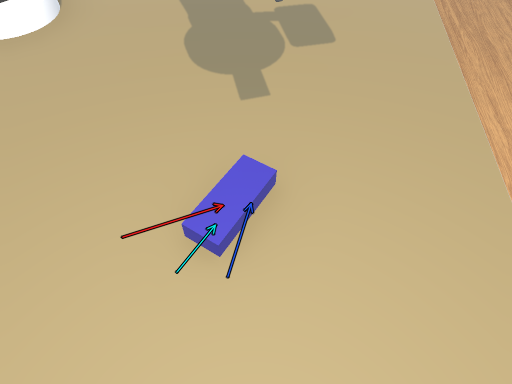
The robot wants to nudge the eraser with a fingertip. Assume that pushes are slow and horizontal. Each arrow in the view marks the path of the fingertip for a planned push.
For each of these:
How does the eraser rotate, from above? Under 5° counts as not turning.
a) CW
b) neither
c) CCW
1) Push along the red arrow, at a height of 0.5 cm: c
